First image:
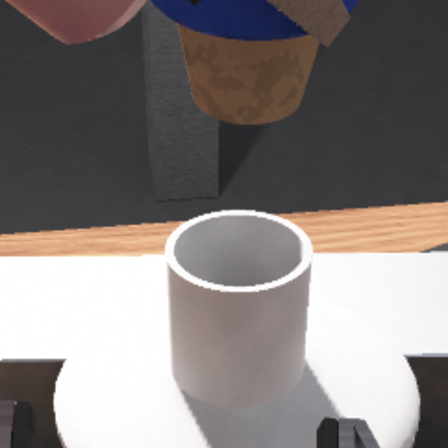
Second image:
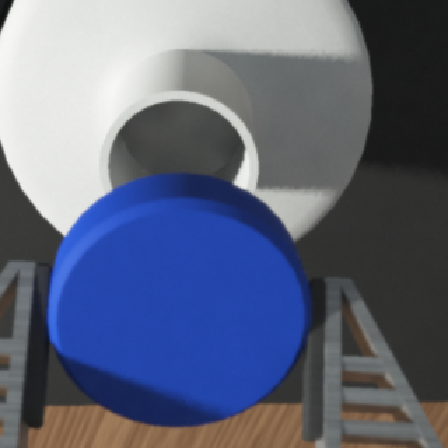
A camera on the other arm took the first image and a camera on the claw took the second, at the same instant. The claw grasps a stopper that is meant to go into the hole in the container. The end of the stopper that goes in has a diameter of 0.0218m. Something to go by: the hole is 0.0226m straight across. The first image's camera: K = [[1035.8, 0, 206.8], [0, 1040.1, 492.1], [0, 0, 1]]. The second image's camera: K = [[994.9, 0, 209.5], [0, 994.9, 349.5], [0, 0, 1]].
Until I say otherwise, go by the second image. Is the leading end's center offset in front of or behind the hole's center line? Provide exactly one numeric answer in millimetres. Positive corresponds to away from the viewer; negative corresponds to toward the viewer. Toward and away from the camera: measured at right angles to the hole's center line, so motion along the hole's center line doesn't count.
-1.0
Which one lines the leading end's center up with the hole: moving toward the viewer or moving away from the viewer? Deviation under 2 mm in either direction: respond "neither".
neither
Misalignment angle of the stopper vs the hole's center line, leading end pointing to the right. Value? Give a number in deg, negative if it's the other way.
-4
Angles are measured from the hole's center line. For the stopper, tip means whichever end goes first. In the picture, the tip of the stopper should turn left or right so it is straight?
right
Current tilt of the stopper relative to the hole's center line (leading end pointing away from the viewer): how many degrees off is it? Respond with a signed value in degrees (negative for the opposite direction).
0
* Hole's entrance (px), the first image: (238, 249)
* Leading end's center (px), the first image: (246, 95)
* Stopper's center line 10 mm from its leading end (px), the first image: (250, 31)
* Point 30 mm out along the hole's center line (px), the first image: (241, 76)
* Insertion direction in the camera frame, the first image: [0.01, 0.70, 0.71]
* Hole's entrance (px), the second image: (178, 169)
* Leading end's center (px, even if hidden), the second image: (172, 233)
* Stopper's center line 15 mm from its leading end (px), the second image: (177, 284)
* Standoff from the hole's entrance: 26.8 mm
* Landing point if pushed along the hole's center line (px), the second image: (177, 163)
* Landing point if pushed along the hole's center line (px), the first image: (243, 247)
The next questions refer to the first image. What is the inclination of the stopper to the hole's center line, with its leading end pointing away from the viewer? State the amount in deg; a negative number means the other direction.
4
